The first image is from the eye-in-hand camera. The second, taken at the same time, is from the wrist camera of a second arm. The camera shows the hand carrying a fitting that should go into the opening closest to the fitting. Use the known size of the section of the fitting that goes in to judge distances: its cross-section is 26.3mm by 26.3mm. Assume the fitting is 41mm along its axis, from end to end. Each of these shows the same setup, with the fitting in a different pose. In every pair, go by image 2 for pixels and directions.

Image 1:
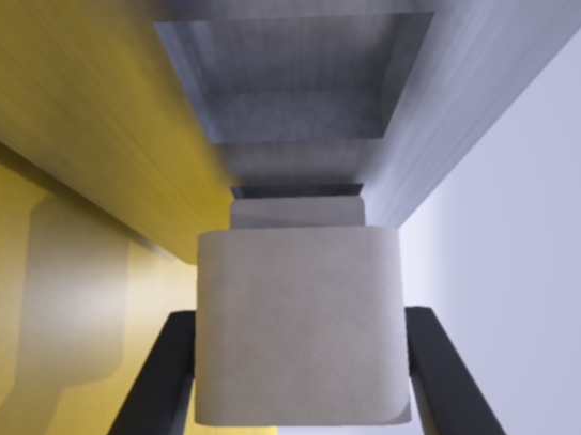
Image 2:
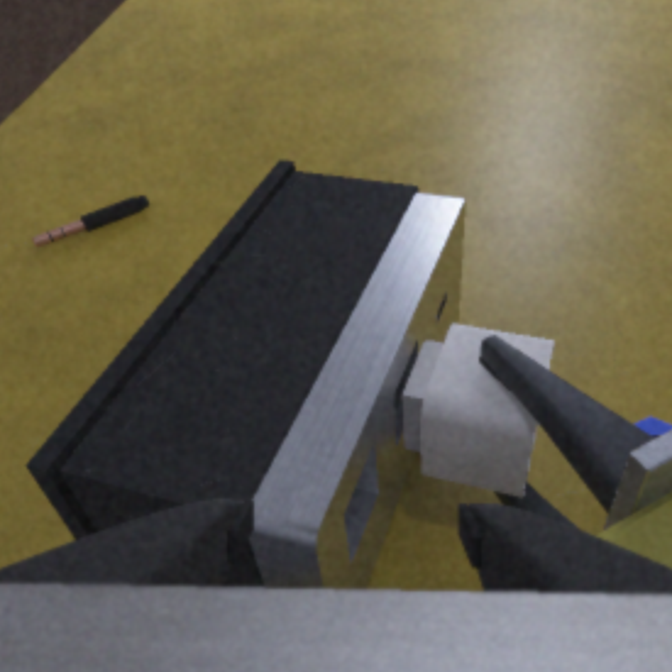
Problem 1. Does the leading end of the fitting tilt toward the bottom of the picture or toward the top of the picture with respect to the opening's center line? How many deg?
0°
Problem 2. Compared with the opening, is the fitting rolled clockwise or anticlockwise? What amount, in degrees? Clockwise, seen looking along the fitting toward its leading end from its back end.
0°
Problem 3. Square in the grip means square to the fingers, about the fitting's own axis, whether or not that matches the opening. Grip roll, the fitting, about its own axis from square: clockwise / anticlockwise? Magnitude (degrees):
0°
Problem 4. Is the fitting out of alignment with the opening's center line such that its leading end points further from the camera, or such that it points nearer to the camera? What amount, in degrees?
0°
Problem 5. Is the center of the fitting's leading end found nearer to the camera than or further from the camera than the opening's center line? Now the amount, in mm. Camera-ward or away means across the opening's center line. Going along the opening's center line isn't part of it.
0.1 mm nearer
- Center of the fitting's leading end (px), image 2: [413, 394]
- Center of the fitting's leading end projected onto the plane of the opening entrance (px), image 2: [407, 392]

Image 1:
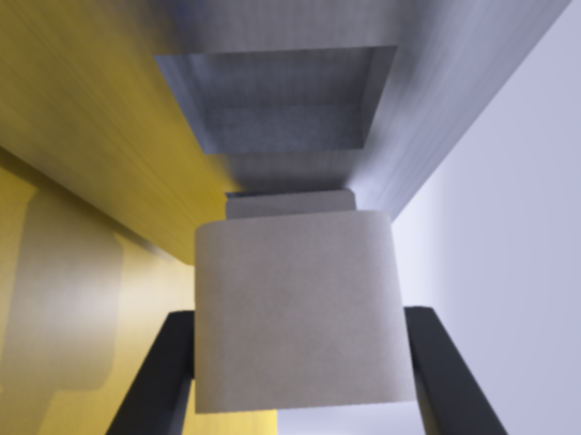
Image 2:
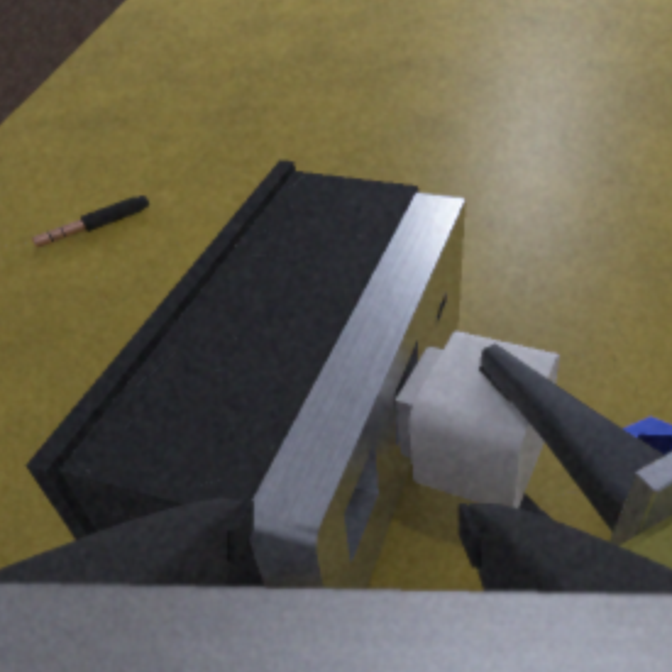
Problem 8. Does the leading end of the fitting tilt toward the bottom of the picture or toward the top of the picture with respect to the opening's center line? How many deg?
3° up
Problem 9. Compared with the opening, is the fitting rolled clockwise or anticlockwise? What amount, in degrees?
0°
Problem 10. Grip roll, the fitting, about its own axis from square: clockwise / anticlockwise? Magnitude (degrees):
0°
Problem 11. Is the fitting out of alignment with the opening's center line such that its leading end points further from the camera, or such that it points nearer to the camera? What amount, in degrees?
7° further
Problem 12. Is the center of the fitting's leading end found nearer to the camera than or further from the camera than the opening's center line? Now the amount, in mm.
2.8 mm nearer
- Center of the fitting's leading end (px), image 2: [413, 400]
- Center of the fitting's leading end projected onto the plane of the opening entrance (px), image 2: [404, 398]

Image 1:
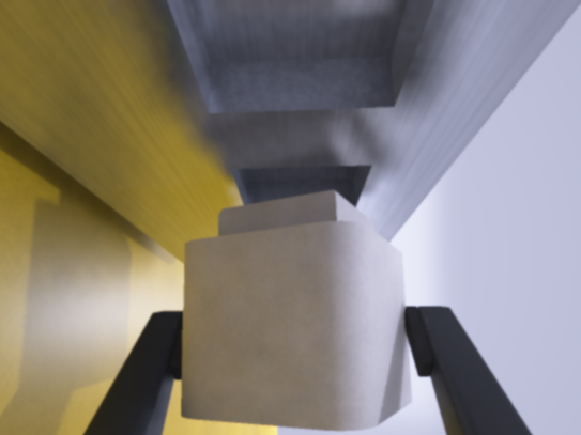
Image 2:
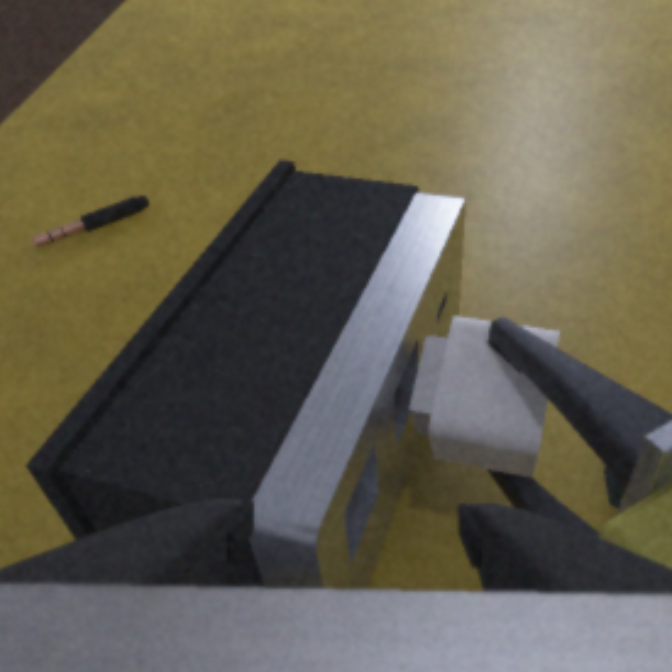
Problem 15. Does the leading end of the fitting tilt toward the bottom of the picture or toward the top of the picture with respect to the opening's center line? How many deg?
2° down
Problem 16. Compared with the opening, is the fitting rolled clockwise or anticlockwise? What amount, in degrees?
25° anticlockwise
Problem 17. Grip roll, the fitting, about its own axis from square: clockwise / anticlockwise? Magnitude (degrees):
25° anticlockwise
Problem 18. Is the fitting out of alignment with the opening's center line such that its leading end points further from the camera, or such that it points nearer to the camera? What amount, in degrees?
1° nearer
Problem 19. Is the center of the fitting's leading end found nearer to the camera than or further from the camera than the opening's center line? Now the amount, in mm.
3.2 mm further
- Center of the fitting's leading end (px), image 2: [421, 385]
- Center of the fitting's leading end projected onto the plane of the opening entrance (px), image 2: [410, 383]
